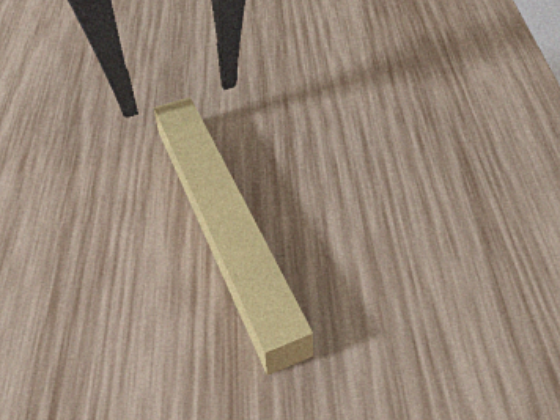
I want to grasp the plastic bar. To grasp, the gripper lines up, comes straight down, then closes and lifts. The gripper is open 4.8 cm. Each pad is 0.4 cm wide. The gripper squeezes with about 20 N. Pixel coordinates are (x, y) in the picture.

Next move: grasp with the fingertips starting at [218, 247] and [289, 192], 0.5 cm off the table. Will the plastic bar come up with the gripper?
No.
